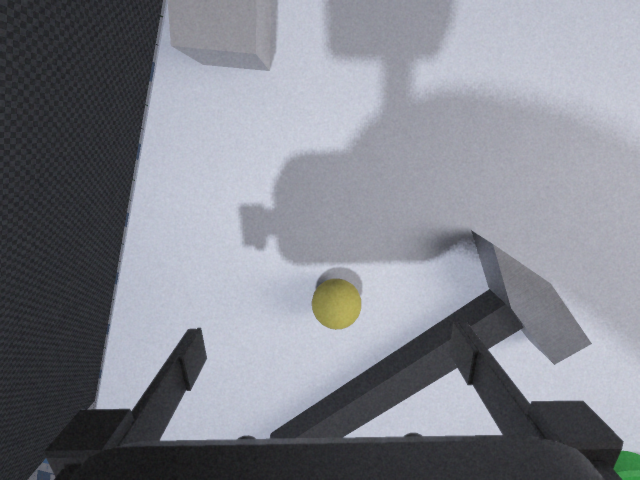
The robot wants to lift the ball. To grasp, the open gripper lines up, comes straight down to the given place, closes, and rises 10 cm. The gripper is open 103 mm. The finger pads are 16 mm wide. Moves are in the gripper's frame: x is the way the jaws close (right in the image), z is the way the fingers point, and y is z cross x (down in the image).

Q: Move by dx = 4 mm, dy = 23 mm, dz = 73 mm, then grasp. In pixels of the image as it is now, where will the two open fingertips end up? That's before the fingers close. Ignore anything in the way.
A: (255, 299) and (407, 295)

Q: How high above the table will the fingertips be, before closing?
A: 16 mm

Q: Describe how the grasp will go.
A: It's held firmly, and lifts cleanly.

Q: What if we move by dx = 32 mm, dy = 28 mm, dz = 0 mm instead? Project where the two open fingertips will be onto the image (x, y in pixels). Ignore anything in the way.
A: (284, 392) and (515, 388)

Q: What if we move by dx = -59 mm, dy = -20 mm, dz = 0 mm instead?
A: (51, 305) and (307, 299)

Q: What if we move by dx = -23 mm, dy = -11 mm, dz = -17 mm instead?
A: (116, 350) and (407, 344)

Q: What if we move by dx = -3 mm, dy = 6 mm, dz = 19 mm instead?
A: (214, 327) and (426, 322)

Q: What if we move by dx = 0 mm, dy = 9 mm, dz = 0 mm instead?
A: (208, 360) and (448, 355)

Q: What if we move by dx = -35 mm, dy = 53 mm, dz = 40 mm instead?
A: (185, 371) and (354, 368)

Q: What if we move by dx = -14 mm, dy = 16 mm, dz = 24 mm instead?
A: (200, 337) and (400, 333)
